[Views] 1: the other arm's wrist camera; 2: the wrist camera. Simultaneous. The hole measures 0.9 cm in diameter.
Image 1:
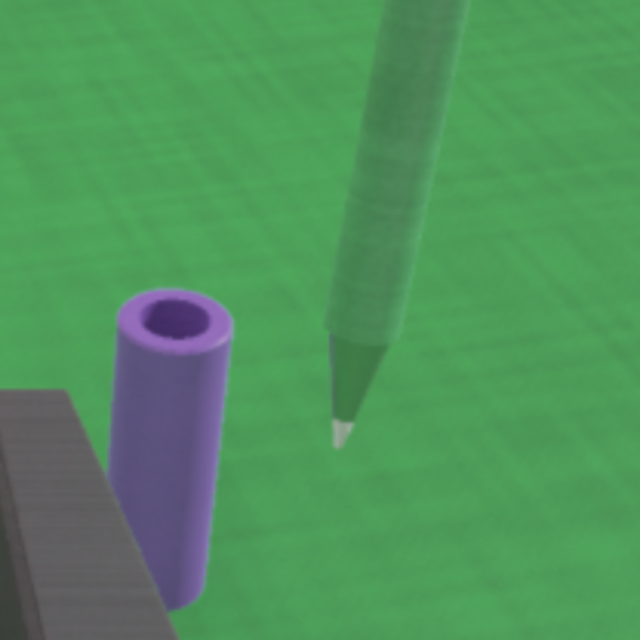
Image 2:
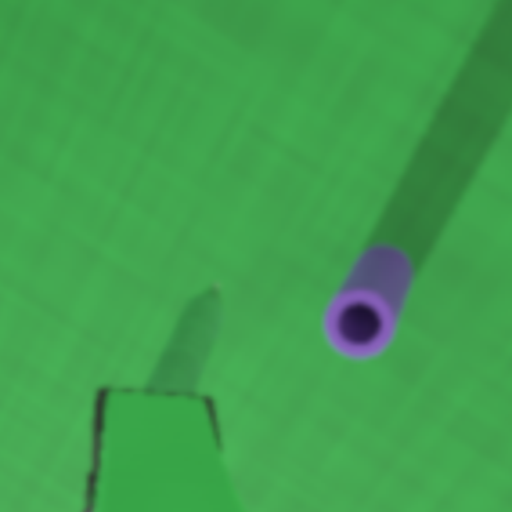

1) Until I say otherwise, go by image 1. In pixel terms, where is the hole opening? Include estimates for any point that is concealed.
[175, 318]
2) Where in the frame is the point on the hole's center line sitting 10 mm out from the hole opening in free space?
[181, 251]
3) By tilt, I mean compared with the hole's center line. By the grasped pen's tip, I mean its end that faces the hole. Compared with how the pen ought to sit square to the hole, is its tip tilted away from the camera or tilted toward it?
Toward it
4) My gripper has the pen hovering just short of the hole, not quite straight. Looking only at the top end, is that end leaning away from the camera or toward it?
Away from the camera.
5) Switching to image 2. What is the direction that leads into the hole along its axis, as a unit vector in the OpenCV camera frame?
[0.26, -0.41, 0.87]
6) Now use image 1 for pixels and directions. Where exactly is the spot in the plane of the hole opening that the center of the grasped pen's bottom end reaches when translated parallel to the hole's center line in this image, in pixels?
[337, 447]
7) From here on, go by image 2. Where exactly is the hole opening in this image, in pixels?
[359, 324]
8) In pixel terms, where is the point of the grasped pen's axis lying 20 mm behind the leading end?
[198, 325]
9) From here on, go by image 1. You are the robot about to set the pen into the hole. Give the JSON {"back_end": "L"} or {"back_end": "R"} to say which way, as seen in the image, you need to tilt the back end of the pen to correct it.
{"back_end": "L"}
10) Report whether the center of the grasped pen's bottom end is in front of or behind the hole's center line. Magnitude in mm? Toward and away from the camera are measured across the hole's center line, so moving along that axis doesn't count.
In front, 22.1 mm
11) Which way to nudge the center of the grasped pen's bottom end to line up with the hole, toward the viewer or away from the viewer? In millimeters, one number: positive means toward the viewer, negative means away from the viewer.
-22.1
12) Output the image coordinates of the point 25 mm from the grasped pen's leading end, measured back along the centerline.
[377, 245]
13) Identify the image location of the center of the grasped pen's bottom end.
[337, 446]
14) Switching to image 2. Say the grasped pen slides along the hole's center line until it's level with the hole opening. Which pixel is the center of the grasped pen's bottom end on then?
[217, 283]
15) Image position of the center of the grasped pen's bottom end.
[217, 284]
